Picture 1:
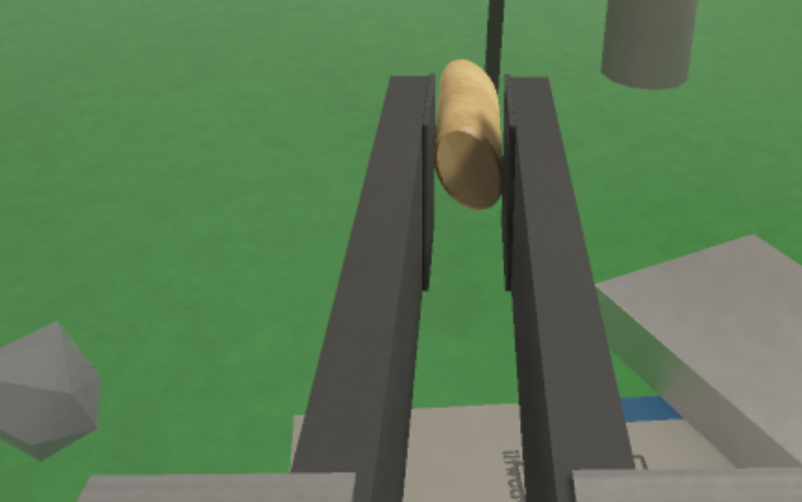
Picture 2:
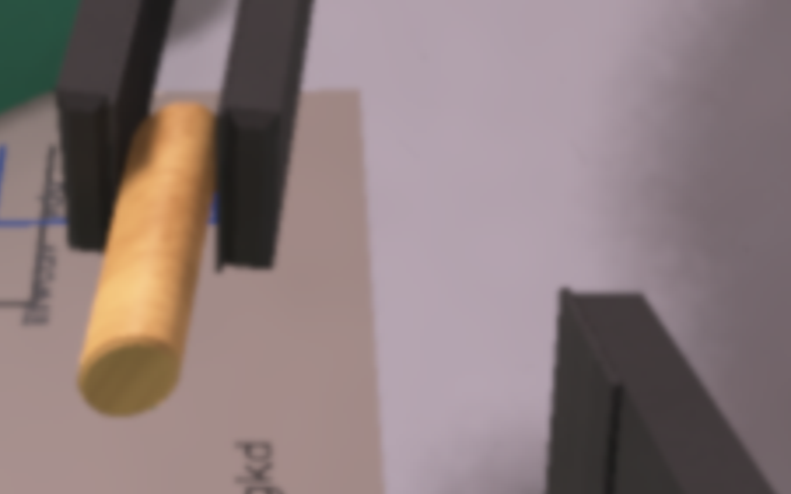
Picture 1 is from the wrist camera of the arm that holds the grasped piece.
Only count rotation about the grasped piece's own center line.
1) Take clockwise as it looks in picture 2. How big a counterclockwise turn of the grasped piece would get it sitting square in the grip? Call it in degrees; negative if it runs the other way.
24.8
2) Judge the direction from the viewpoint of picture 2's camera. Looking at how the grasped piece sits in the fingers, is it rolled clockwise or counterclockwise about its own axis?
Clockwise
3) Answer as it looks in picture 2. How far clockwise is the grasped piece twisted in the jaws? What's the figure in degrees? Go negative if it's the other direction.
24.8
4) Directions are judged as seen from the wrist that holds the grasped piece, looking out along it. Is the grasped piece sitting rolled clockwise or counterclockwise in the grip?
Counterclockwise
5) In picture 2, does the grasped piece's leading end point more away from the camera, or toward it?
Toward
